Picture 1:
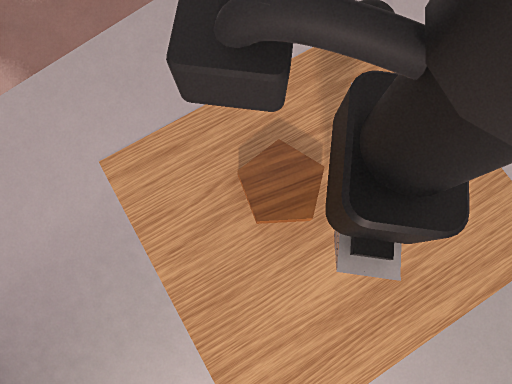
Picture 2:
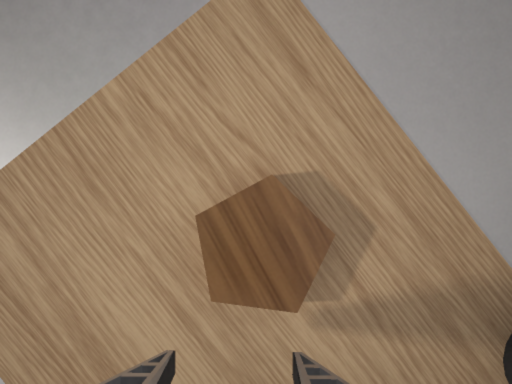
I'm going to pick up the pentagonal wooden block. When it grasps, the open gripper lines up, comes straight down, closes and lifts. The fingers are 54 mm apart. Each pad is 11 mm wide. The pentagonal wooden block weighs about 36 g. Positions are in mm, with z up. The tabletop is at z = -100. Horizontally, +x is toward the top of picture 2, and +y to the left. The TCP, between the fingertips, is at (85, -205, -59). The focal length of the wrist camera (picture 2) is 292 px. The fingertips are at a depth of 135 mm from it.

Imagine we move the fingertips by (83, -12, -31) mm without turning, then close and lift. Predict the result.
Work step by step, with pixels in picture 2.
Open fingertips: (212, 182) and (307, 183)
Their height above the table: 10 mm
Way in: clear.
The fingers overlap it by 6 mm from their tips.
They meet a corner or a slope.
That's too steep for friction to hold.
Answer: It slips out as the fingers close.

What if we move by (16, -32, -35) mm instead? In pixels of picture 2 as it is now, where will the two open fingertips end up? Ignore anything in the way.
(247, 298) and (340, 299)
